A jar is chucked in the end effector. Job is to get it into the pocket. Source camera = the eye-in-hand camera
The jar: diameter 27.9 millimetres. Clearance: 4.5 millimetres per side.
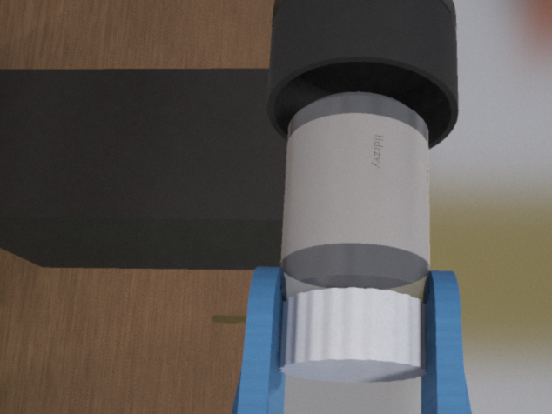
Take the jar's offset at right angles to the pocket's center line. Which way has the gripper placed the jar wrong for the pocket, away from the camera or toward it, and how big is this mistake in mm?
Toward the camera, 4.0 mm.
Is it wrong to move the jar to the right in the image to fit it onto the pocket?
No
